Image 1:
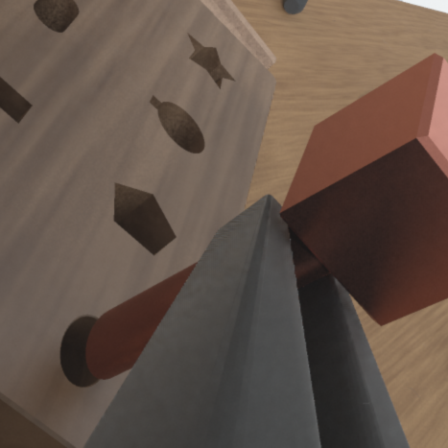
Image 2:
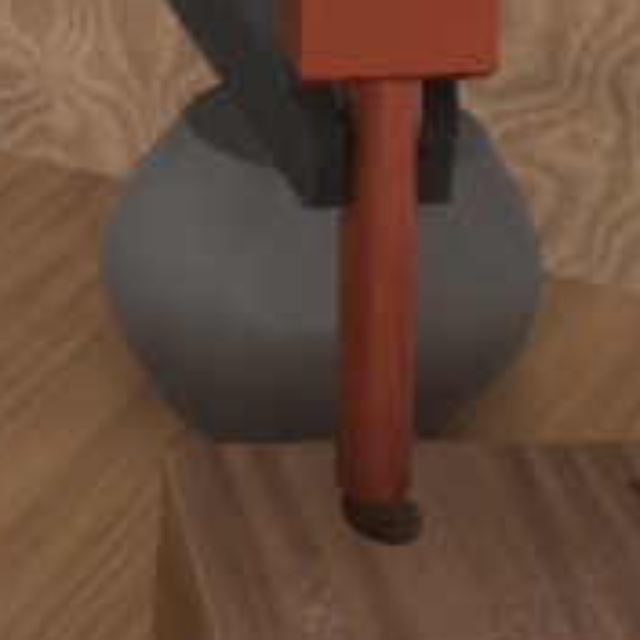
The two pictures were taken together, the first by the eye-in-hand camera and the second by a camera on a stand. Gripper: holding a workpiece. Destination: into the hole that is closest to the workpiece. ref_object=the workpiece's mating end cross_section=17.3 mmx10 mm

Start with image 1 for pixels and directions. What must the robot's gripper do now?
Tilt the workpiece's tail end 6 degrees up in the image and 6 degrees farther from the camera, pivoting on its tip. Twist it 2 degrees counterclockwise, as seen from its tail end. Shift the workpiece 2 mm up in the image and 1 mm closer to the camera. Then slide it straight in.

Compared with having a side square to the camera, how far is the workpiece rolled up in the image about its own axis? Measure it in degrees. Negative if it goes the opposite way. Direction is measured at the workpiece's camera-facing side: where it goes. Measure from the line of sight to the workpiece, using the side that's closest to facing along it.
-27
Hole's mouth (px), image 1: (86, 349)
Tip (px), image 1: (111, 342)
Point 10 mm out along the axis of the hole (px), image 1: (119, 325)
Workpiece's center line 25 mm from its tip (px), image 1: (202, 296)
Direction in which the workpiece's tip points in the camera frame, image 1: [-0.74, 0.41, 0.54]
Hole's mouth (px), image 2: (381, 512)
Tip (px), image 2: (372, 479)
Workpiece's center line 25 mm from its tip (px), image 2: (376, 302)
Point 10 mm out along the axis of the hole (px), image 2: (390, 447)
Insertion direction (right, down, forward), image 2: [-0.06, 0.85, 0.53]
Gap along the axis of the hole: 5 mm
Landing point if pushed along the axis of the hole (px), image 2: (368, 512)
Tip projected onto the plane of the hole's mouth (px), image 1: (94, 355)

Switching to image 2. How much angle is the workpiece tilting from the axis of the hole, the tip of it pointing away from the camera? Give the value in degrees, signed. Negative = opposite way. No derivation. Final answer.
-7

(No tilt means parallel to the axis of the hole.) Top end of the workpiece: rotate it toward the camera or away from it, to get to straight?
Toward

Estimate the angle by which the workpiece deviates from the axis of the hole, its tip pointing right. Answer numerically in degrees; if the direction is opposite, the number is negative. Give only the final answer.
5

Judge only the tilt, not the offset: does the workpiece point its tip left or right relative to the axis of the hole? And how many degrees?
5 degrees right

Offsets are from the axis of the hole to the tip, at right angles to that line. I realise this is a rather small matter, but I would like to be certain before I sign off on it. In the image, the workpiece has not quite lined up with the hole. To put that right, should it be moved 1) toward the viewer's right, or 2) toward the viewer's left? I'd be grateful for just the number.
1
